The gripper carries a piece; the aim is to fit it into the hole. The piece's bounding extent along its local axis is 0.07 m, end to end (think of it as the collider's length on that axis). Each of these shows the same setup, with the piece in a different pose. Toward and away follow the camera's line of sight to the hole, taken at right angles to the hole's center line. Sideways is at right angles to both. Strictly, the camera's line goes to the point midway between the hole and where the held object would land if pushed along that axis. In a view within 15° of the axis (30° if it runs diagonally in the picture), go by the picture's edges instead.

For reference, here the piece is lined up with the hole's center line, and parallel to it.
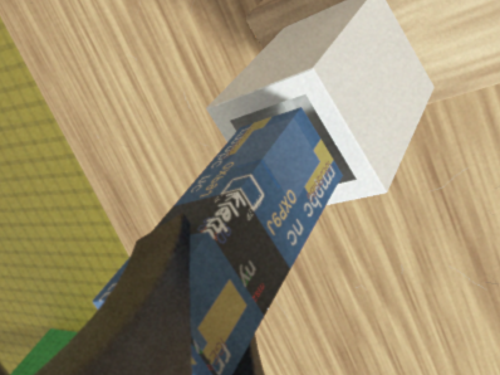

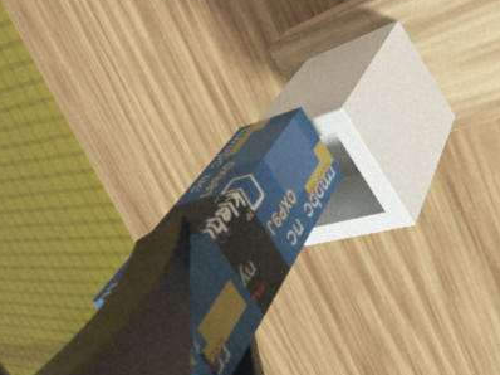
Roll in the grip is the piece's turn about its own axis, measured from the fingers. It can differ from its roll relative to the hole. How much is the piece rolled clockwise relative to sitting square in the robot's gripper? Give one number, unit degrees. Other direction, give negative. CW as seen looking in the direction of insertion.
0
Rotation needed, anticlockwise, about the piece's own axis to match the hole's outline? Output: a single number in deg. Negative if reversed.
2
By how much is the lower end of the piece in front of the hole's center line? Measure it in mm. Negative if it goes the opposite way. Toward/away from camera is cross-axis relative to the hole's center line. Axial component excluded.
10
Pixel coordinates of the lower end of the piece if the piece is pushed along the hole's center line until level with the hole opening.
(298, 138)
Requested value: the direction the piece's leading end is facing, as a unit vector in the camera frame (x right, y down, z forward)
[0.47, -0.44, 0.77]

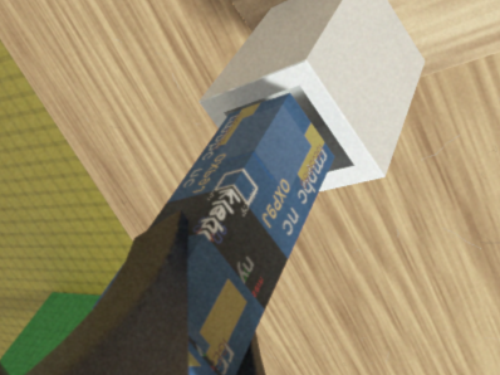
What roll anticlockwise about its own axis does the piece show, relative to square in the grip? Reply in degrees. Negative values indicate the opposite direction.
0
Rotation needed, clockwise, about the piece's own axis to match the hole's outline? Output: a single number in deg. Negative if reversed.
0
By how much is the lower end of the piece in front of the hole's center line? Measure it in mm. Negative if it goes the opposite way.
1
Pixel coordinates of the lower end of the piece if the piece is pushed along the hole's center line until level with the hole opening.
(281, 132)
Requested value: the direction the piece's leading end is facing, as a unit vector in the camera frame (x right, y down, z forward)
[0.42, -0.52, 0.75]

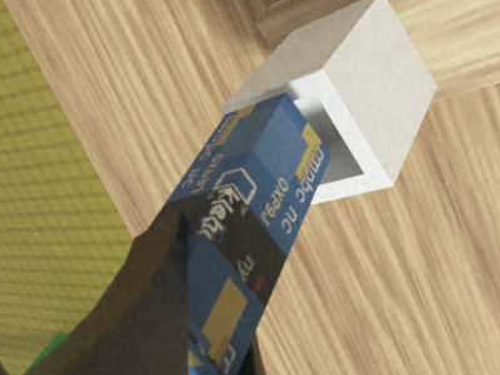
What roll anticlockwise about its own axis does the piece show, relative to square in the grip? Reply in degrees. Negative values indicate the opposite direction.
0
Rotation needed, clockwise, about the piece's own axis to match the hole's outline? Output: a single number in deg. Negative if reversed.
-1
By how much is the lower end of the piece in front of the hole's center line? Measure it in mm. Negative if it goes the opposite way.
8
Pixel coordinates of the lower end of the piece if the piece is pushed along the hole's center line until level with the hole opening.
(291, 115)
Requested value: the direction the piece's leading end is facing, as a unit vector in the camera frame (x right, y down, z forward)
[0.40, -0.52, 0.76]
